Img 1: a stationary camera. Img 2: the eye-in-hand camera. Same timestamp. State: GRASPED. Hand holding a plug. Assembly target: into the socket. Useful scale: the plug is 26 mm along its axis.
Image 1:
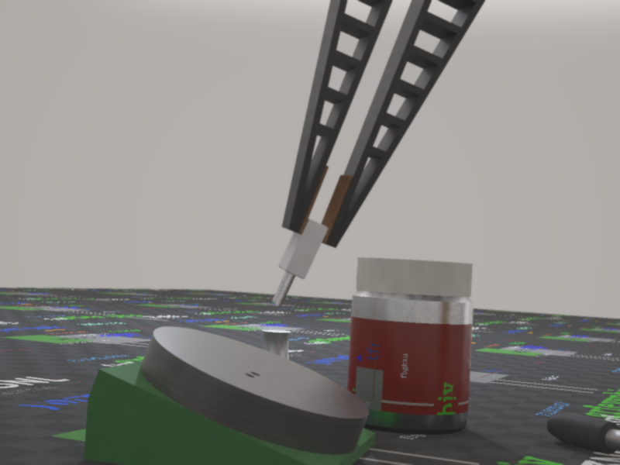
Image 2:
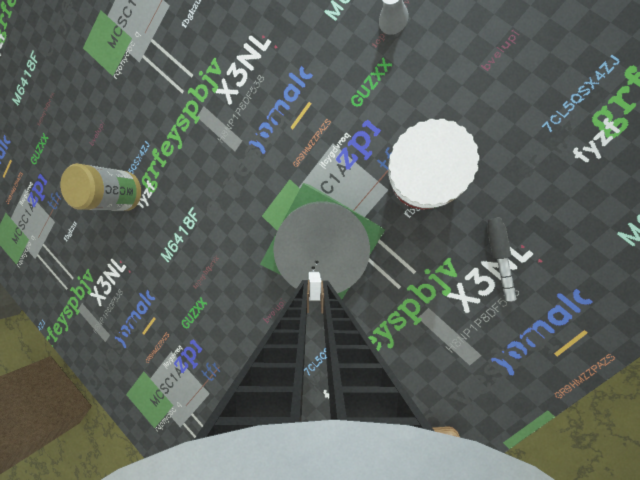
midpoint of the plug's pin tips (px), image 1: (276, 303)
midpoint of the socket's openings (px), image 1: (252, 374)
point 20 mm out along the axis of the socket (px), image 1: (277, 309)
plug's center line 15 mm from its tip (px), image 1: (298, 256)
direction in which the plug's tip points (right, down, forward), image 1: [-0.42, 0.91, -0.01]
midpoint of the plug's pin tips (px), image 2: (312, 275)
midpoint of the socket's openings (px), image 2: (314, 265)
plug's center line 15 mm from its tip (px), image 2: (314, 284)
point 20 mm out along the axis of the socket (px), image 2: (314, 275)
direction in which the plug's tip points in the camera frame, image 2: [-0.08, -0.21, 0.97]
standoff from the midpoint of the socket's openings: 0.0215 m
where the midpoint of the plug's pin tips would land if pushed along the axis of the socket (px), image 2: (313, 265)
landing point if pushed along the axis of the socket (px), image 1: (250, 373)

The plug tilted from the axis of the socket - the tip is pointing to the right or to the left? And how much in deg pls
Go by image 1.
4 degrees left

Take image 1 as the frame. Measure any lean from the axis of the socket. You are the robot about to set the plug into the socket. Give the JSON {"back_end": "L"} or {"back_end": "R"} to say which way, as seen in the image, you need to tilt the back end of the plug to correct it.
{"back_end": "L"}

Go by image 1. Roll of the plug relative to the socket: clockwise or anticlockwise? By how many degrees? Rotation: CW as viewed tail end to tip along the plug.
27 degrees anticlockwise

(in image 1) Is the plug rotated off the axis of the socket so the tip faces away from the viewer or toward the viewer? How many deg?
3 degrees toward

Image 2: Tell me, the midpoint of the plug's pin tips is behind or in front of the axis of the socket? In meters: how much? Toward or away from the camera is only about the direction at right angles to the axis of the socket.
0.0001 m in front
